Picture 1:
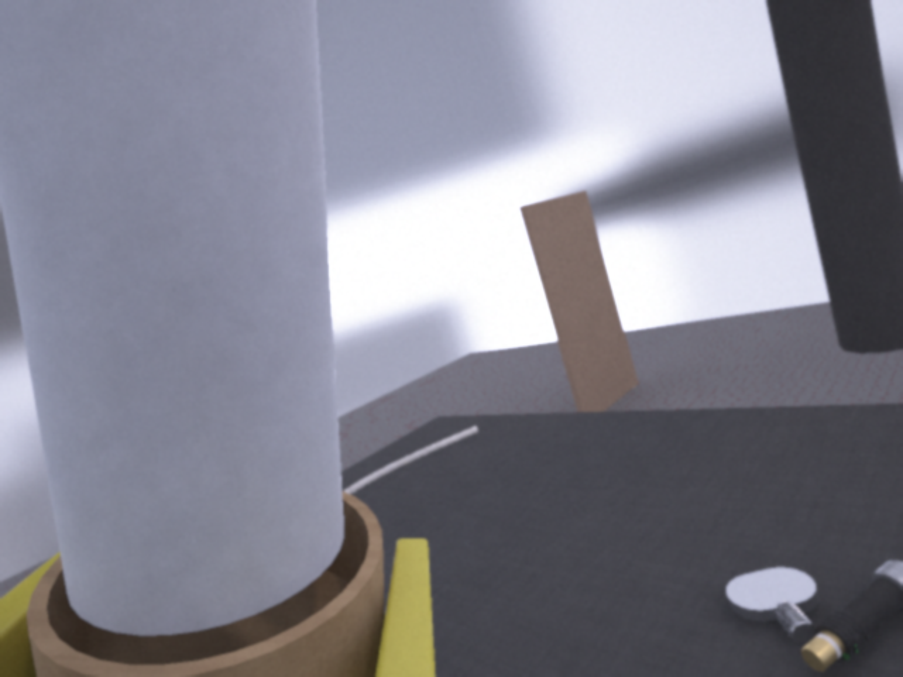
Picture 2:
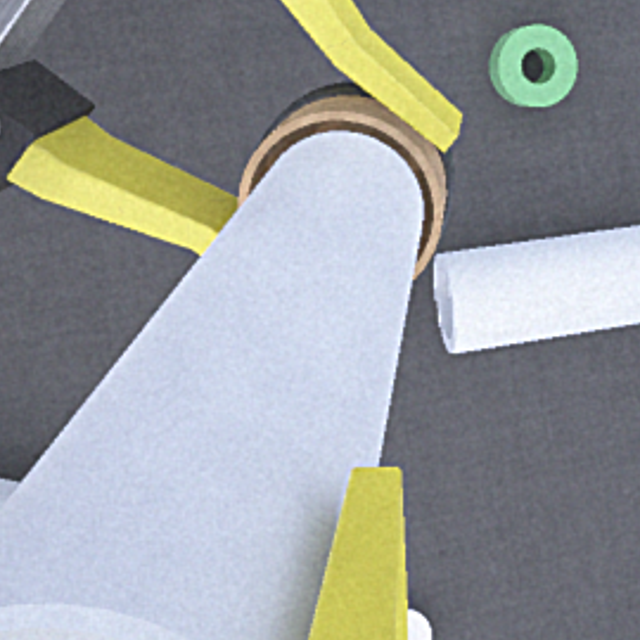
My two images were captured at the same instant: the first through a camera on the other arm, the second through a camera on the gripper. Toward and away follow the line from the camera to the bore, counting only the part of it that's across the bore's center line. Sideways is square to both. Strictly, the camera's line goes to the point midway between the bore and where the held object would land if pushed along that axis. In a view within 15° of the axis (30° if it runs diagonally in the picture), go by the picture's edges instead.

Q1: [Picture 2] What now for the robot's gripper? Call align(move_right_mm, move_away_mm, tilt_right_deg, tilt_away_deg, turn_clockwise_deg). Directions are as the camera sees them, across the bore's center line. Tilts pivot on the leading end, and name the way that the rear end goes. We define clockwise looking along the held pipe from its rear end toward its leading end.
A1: align(-0.3, 0.7, -1, 0, 0)
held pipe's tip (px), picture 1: (217, 545)
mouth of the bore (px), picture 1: (223, 551)
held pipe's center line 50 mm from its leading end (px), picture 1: (173, 128)
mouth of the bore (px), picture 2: (340, 211)
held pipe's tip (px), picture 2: (342, 210)
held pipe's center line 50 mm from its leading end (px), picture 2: (292, 320)
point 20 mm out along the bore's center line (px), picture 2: (321, 247)
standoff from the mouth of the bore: 0.8 mm
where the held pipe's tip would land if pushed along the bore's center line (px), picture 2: (342, 208)
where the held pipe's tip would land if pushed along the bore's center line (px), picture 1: (217, 551)
